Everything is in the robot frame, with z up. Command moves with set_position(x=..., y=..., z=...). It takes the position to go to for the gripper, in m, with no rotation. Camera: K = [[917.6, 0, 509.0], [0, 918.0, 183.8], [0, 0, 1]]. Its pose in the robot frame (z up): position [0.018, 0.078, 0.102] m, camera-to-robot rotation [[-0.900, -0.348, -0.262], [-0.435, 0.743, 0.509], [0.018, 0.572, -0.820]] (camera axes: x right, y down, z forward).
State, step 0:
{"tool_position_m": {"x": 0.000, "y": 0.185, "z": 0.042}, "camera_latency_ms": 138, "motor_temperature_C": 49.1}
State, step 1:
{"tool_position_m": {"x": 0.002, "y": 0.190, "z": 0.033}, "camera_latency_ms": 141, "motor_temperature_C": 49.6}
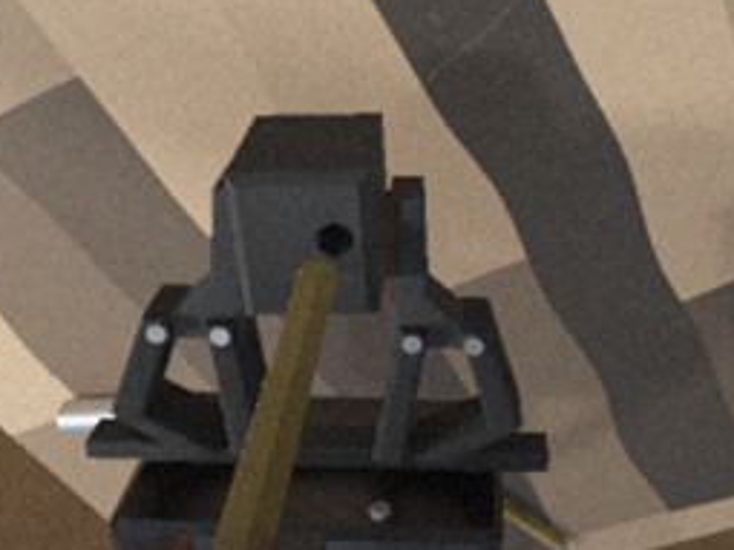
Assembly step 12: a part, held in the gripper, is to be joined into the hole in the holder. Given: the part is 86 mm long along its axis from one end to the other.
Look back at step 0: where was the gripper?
{"x": 0.000, "y": 0.185, "z": 0.042}

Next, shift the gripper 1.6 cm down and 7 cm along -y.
set_position(x=0.002, y=0.120, z=0.017)
